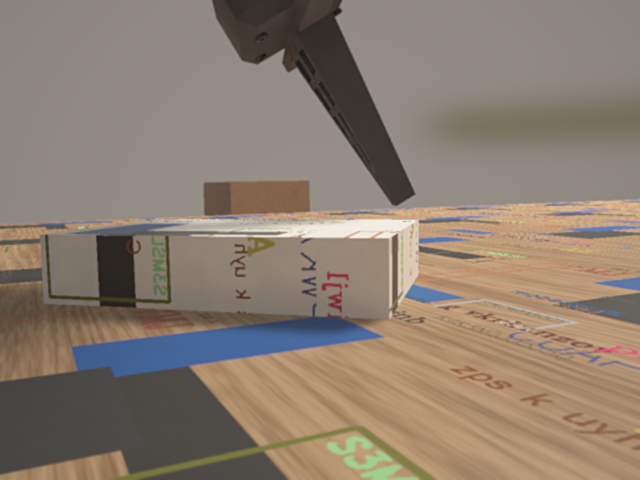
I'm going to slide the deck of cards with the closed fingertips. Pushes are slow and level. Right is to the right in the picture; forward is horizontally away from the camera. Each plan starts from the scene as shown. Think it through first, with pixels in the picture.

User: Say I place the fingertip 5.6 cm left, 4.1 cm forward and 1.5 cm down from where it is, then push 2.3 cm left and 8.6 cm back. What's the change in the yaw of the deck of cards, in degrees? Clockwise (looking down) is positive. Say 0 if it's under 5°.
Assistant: Center of mass: (251, 257)
Path: (268, 232) to (173, 255)
Looking along the push, its line passes 2.3 cm right of the center of mass.
Pushing on the right turns it counterclockwise.
Answer: -40

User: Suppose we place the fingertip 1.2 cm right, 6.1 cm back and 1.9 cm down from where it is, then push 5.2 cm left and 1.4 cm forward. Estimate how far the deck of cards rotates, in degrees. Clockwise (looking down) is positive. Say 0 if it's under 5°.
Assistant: Center of mass: (251, 257)
Path: (475, 271) to (295, 267)
The line of the push goes through the center of mass.
That leaves almost no lever to turn it.
Answer: 0

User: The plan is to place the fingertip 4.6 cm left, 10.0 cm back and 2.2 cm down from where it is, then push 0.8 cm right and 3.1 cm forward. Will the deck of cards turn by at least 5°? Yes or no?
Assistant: Center of mass: (251, 257)
Path: (261, 313) to (302, 288)
Looking along the push, its line passes 2.3 cm right of the center of mass.
Pushing on the right turns it counterclockwise.
Answer: Yes

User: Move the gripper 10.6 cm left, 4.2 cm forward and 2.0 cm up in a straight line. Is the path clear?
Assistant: Path of the gripper's tip: (403, 199) to (157, 156)
Height above the table: 2.6 cm to 4.6 cm
Nothing is in the way.
Answer: Yes

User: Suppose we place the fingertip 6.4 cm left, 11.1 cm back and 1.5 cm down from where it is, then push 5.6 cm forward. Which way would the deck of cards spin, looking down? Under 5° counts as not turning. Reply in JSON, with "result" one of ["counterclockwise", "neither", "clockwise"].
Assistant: Center of mass: (251, 257)
Path: (163, 295) to (212, 259)
Looking along the push, its line passes 1.0 cm left of the center of mass.
Pushing on the left turns it clockwise.
Answer: {"result": "clockwise"}

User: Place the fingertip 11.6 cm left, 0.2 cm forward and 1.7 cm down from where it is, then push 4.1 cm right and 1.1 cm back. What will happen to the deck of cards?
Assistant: Center of mass: (251, 257)
Path: (109, 247) to (207, 248)
Looking along the push, its line passes 2.8 cm left of the center of mass.
Pushing on the left turns it clockwise.
Answer: It slides, and turns clockwise by about 10° (seen from above).
